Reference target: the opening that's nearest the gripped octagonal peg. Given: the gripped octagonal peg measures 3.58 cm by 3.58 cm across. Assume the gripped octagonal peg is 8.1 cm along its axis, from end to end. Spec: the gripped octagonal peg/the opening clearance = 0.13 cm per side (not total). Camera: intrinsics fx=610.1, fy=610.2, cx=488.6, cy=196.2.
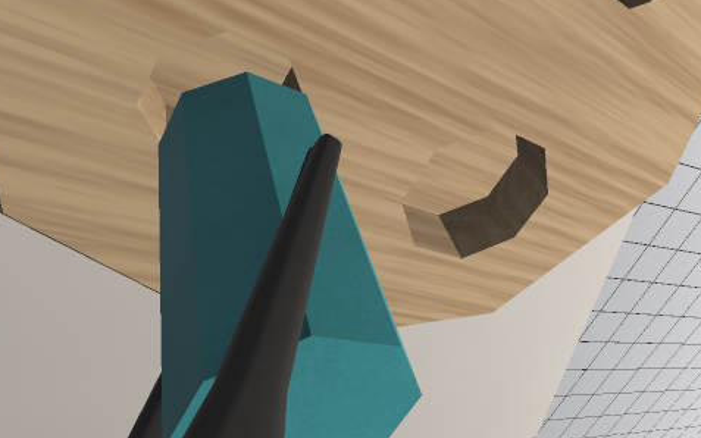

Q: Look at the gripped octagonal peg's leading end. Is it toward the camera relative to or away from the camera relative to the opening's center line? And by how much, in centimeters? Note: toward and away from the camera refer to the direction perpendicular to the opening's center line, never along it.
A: away, 0.16 cm
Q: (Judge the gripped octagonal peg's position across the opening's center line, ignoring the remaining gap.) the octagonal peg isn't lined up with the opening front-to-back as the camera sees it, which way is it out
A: back, away from the camera
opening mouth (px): (227, 106)
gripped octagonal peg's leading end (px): (246, 143)
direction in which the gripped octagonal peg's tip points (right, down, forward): [-0.39, -0.59, 0.70]
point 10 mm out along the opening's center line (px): (230, 125)
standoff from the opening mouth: 1.65 cm
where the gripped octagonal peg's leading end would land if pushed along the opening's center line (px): (239, 110)
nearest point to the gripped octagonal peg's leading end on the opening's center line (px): (233, 139)
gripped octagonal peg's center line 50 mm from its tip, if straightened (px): (275, 282)
